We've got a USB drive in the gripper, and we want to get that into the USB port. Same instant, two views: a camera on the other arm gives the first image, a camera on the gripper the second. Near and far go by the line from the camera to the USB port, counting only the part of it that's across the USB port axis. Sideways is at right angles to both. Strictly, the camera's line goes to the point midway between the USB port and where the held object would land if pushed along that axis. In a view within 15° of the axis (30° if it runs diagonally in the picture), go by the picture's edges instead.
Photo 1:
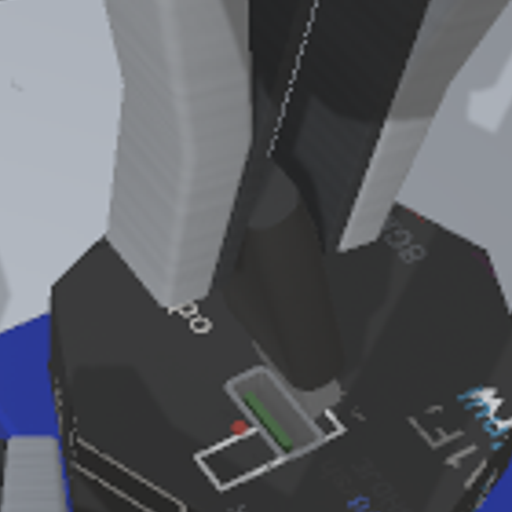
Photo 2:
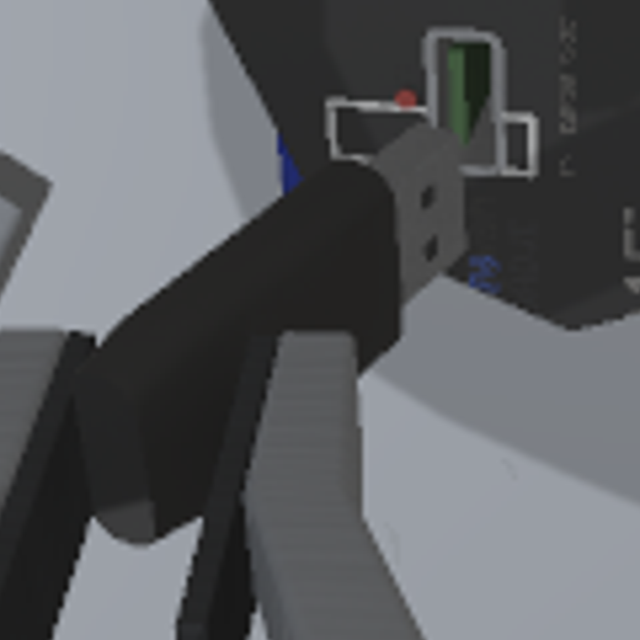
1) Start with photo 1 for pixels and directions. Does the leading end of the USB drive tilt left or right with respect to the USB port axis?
right

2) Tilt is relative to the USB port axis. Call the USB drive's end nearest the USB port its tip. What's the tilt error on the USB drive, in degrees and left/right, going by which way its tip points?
14° right
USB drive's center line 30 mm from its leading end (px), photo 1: (261,249)
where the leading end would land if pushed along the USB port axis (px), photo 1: (287,427)
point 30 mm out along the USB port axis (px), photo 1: (310,250)
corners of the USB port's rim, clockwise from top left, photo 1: (230,386), (263,370), (319,439), (285,455)
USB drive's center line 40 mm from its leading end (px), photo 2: (157,424)
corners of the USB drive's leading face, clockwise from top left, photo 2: (417,120), (462,132), (467,251), (425,238)

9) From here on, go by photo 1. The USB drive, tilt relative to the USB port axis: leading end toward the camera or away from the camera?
away

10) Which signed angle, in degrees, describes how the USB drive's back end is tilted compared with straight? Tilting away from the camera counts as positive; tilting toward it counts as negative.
-15°
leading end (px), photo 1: (299,376)

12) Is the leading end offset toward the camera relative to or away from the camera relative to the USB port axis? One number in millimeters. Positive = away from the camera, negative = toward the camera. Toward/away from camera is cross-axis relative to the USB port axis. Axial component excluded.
-1.9

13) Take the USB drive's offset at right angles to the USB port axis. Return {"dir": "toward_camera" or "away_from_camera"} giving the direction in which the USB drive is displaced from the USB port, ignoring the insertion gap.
{"dir": "toward_camera"}
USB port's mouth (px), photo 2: (465,103)
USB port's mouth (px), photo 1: (274,412)
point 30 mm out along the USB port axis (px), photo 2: (387,278)
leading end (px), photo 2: (443,186)
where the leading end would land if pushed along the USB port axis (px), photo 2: (467,130)

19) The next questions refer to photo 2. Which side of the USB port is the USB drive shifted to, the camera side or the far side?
The far side, 2.5 mm.

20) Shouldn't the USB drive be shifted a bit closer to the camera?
Yes
